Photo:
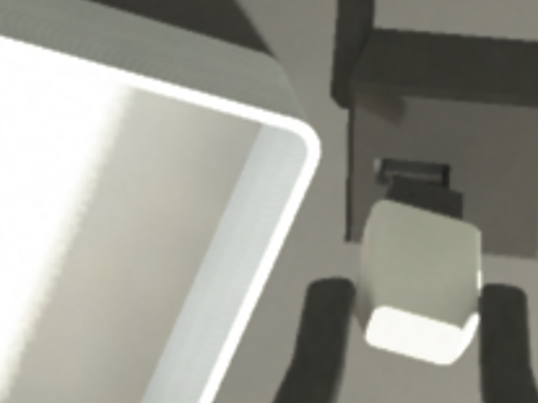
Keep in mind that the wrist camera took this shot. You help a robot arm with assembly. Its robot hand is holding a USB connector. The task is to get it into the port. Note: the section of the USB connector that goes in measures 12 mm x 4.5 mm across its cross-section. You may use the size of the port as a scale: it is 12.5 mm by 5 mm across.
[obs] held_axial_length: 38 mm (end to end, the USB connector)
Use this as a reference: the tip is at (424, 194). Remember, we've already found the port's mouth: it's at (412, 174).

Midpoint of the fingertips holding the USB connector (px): (417, 294)
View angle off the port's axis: 29°
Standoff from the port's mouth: 6.0 mm
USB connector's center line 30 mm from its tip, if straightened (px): (395, 296)
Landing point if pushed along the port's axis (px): (429, 176)
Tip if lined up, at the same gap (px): (407, 191)

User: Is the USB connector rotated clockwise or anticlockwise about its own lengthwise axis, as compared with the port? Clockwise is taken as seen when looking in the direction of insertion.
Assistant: Clockwise

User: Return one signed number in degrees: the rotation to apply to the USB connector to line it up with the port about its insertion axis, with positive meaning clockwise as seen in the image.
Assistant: -16

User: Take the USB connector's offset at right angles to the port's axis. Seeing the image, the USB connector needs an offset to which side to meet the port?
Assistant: The left

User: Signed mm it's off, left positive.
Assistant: -2.8 mm

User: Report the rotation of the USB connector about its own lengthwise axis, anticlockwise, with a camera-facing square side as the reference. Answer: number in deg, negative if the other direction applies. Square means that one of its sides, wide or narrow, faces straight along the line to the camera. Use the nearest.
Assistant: -14

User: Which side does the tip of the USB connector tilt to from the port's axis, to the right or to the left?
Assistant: Left

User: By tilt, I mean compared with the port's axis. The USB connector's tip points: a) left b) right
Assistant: a

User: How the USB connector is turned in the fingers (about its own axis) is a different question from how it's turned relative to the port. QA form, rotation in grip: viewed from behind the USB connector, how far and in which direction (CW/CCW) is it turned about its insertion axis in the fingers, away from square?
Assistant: 16° CW

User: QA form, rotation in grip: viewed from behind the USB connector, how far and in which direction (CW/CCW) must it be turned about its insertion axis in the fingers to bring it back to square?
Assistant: 16° CCW
